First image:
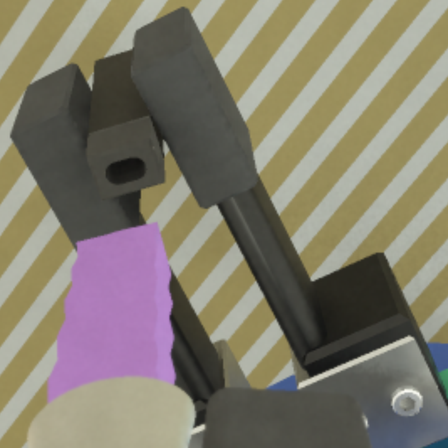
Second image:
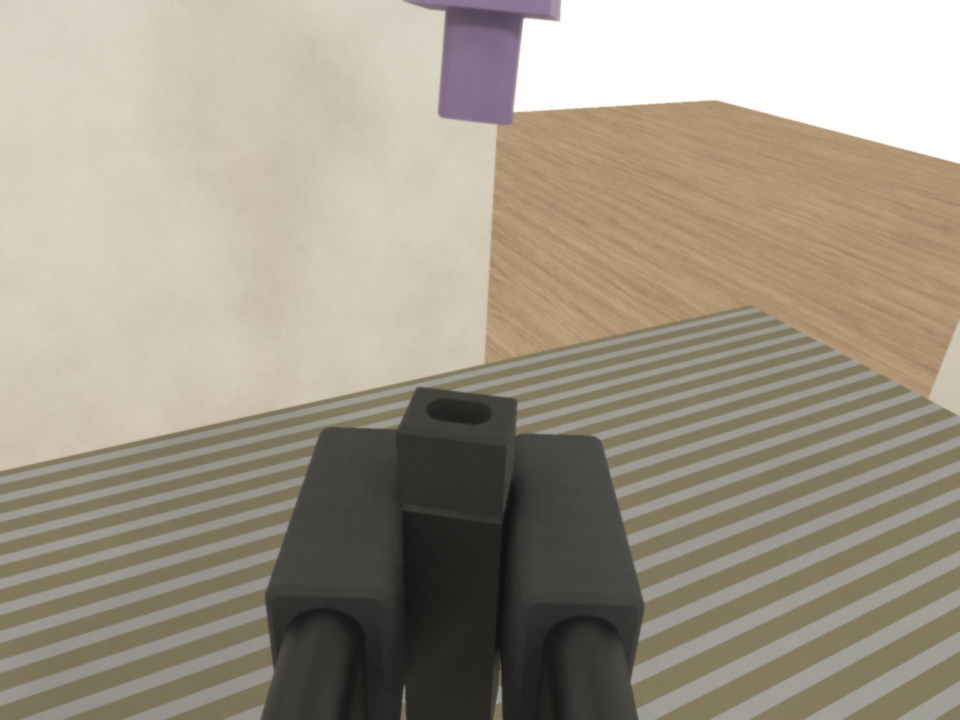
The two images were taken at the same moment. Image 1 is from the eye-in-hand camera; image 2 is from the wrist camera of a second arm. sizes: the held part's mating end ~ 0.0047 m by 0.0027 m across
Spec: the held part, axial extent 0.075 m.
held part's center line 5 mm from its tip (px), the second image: (483, 32)
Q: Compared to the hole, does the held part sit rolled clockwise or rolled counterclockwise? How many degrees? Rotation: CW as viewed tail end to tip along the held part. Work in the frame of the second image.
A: 2.4° clockwise
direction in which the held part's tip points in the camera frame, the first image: [0.01, -0.32, 0.95]
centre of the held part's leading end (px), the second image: (475, 120)
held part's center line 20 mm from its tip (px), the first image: (120, 303)
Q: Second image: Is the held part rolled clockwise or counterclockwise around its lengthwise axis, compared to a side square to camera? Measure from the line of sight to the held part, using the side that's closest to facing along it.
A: clockwise
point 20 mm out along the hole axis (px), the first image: (124, 246)
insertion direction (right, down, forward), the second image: [-0.03, 0.86, 0.52]
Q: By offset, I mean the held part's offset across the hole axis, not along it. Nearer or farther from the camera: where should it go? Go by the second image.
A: nearer
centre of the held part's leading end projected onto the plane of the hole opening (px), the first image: (126, 162)
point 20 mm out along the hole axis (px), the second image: (463, 142)
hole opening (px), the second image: (459, 411)
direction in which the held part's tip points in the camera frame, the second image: [-0.10, 0.93, 0.37]
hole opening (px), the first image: (125, 171)
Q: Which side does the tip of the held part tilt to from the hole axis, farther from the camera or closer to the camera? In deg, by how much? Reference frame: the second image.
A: 9.5° closer
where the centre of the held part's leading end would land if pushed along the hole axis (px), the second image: (467, 404)
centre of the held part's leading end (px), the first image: (125, 241)
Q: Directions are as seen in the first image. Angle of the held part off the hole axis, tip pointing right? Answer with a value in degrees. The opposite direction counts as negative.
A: 1.0
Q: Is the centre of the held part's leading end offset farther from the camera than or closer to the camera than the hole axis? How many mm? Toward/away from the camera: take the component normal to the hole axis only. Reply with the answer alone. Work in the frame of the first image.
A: 1.1 mm closer
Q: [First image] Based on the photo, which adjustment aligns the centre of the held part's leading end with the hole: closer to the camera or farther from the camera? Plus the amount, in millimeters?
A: 1.1 mm farther
